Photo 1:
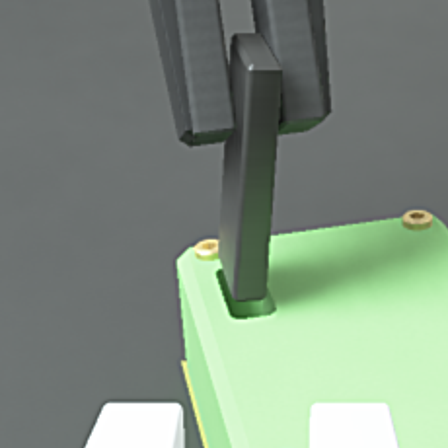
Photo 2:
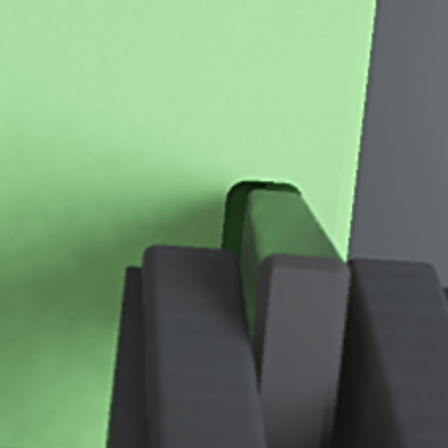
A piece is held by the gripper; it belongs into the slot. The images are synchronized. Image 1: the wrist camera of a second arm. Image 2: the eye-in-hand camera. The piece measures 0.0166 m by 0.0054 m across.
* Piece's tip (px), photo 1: (241, 279)
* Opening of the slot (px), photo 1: (245, 290)
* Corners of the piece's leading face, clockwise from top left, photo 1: (221, 259), (245, 258), (261, 300), (236, 301)
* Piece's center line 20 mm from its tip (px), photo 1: (248, 163)
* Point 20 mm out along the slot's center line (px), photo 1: (235, 176)
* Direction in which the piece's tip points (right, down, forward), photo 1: [-0.08, 0.94, 0.34]
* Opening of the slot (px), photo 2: (257, 277)
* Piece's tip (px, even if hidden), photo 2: (267, 278)
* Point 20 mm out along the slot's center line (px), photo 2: (298, 327)
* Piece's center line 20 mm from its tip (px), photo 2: (277, 324)
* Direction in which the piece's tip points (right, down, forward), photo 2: [0.09, -0.16, 0.98]
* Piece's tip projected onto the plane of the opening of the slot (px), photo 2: (263, 273)
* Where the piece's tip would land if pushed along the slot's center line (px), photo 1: (242, 292)
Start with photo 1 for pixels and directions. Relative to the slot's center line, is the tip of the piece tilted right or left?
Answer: Left
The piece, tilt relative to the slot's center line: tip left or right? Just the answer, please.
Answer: Left
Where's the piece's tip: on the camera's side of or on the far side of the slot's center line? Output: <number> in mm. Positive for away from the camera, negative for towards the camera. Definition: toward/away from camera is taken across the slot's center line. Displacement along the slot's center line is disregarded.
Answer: -0.5
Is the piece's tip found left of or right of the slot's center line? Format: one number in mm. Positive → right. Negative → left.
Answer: -0.5
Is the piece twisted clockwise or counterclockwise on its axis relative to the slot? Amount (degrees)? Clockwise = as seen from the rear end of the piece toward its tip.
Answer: 0.0 degrees
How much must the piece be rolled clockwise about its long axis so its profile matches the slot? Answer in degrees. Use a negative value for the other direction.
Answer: 0.0
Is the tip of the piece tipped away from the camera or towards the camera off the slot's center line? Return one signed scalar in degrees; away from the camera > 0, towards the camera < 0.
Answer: -0.4
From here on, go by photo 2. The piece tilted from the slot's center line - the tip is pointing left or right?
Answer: Right
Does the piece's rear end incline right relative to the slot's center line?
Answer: No
